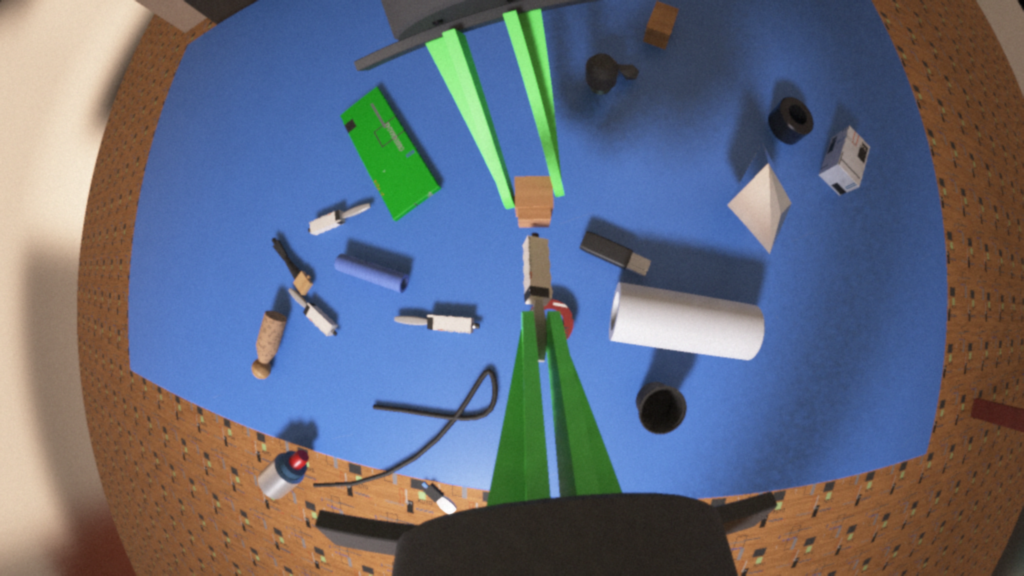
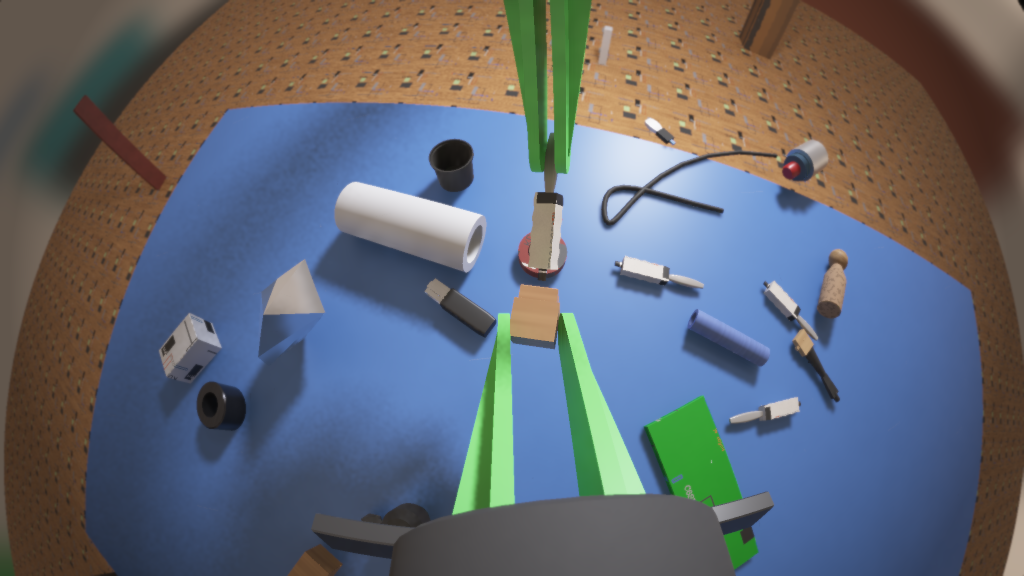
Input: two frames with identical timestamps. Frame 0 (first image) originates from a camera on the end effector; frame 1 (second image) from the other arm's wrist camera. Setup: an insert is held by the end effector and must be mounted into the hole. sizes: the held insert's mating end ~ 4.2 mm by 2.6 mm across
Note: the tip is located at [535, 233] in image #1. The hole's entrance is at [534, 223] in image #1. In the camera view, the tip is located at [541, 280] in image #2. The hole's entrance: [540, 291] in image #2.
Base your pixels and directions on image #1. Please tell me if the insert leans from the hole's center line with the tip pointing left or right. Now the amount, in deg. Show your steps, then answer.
Tip at [535, 233]
50 mm back along its center line: [539, 319]
If it were straight, that would be at [536, 328]
The difference has a component of 2.4 px right
At about 2.05 px/mm, that's 2.4 / 2.05 = 1.2 mm
Its rear end leans asin(1.2 / 50) = 1° that way, so its tip points left
Final answer: left, 1 deg
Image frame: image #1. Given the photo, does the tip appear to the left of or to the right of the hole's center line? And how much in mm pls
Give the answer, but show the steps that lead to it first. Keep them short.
Tip at [535, 233], hole at [534, 223]
Gap along the axis ≈ 5.6 mm
Pushed straight in, it lands at [534, 223]
Its miss has a component of 0.5 px right
Scale that way ≈ 1.87 px/mm
Offset = 0.5 / 1.87 = 0.3 mm
Final answer: right, 0.3 mm
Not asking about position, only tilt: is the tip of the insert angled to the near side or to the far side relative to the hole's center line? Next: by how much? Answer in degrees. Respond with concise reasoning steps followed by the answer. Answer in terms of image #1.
If it were straight, the insert would be seen about 76° from end-on
It's seen about 51° from end-on
Its rear end leans 76 - 51 = 25° to the near side, so its tip points to the far side
Final answer: far side, 25 deg
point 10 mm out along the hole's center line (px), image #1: [534, 242]
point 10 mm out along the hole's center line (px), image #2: [543, 271]
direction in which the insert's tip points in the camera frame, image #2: [-0.08, 0.99, 0.13]
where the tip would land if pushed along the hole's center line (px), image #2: [539, 291]
